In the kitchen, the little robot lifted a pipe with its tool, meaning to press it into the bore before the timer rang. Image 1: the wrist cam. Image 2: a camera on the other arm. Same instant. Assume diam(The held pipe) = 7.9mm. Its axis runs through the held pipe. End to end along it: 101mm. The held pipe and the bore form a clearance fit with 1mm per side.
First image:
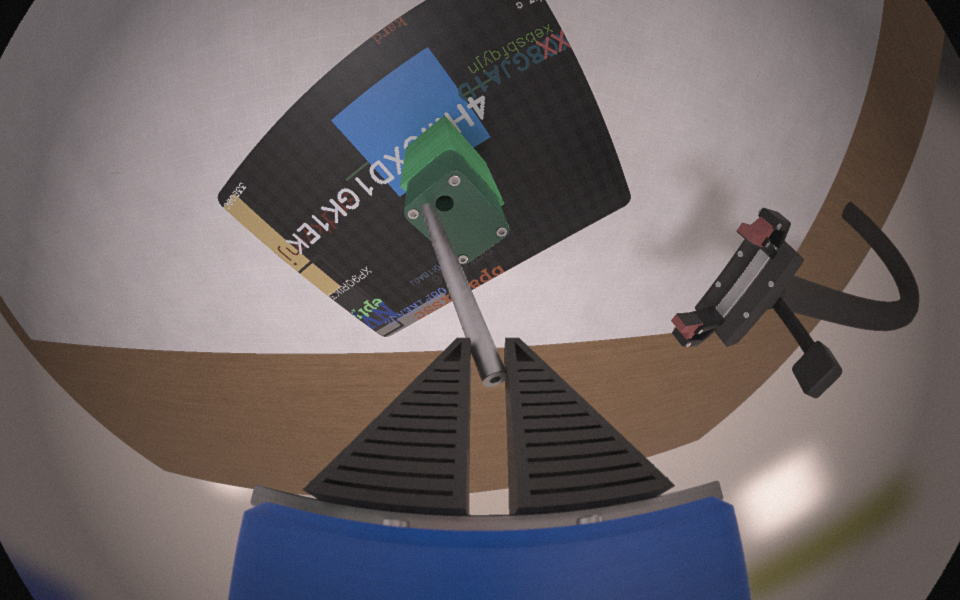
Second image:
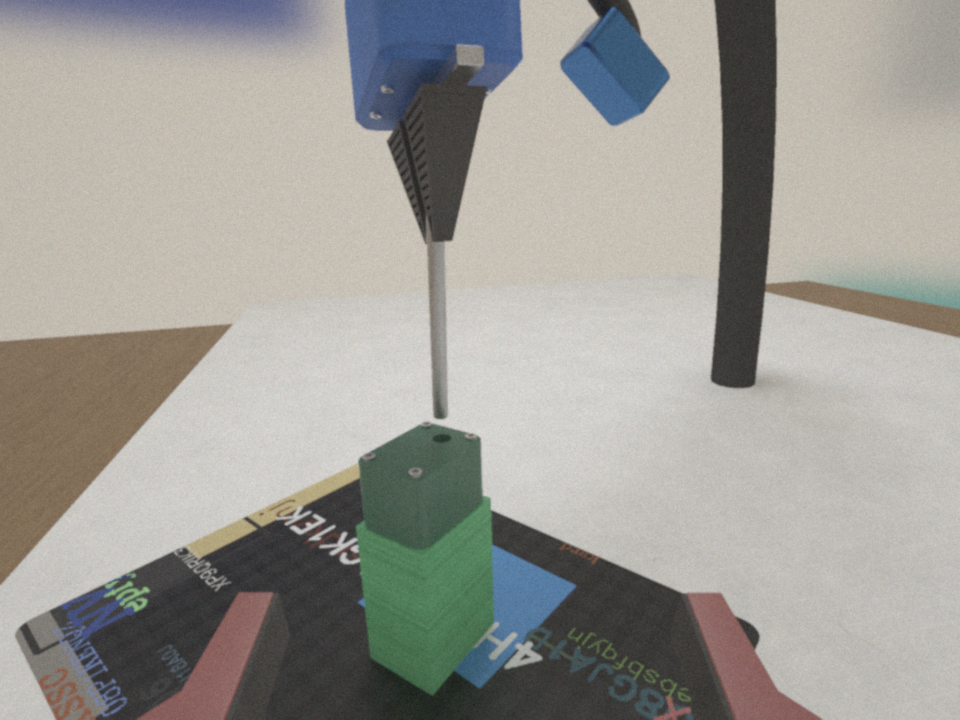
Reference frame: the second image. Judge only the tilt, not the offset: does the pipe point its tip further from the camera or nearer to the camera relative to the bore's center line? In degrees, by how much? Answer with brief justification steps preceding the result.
If it were straight, the pipe would be seen about 67° from end-on
It's seen about 58° from end-on
Its back end leans 67 - 58 = 9° nearer to the camera, so its tip points further from the camera
So: Further, 9°
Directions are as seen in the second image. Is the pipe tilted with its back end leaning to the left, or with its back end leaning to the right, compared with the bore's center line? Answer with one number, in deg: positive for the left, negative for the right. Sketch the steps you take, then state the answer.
Tip at (440, 415)
50 mm back along its center line: (438, 324)
If it were straight, that would be at (435, 319)
The difference has a component of 2.4 px to the right
At about 2.1 px/mm, that's 2.4 / 2.1 = 1.1 mm
Its back end leans asin(1.1 / 50) = 1° that way, so its tip points to the left
So: -1
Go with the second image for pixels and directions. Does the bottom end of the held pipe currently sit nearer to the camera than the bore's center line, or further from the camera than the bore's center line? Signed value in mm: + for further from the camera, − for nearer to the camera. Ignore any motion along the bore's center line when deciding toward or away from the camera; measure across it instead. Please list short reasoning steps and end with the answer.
The second image: tip at (440, 415), bore at (442, 438)
The first image: tip at (428, 209), bore at (444, 203)
Let g be the gap along the axis, d the offset away from the second image's camera, and s the offset to the right in the second image
s ≈ -0.1 mm
In the second image it looks 11.6 mm out along the axis: 0.9 g + 0.43 d = 11.6
In the first image it looks -8.4 mm across the axis (right is positive): -0.96 d + 0.28 s = -8.4
Solving: g = 8.7 mm, d = 8.7 mm
So: 8.7
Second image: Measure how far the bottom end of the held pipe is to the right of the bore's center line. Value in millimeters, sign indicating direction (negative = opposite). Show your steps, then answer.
Tip at (440, 415), bore at (442, 438)
Gap along the axis ≈ 8.7 mm
Pushed straight in, it lands at (441, 431)
Its miss has a component of 0.3 px to the left
Scale that way ≈ 1.98 px/mm
Offset = 0.3 / 1.98 = 0.2 mm
So: -0.2
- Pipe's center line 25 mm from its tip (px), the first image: (438, 235)
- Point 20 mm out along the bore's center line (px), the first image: (447, 222)
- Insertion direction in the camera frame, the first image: [-0.14, -0.69, 0.71]
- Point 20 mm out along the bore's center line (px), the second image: (440, 401)
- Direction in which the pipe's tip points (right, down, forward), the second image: [-0.01, 0.90, 0.44]
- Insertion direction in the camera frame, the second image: [0.03, 0.95, 0.30]
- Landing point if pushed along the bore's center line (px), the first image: (428, 201)
